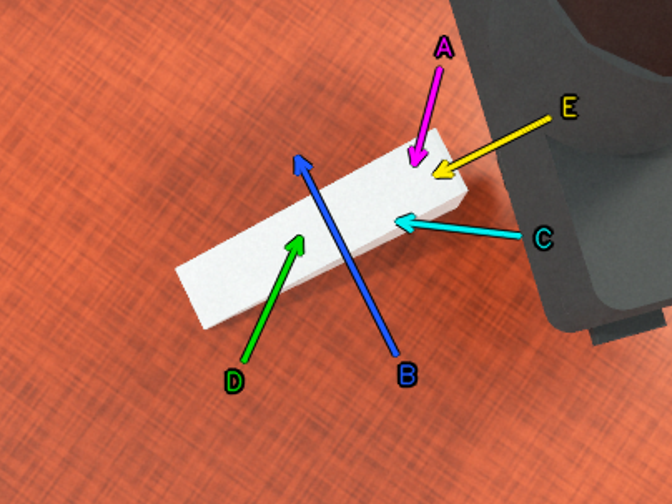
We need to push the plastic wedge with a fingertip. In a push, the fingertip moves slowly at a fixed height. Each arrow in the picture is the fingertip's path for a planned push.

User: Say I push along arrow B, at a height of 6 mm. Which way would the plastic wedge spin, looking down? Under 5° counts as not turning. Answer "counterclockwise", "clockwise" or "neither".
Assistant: clockwise
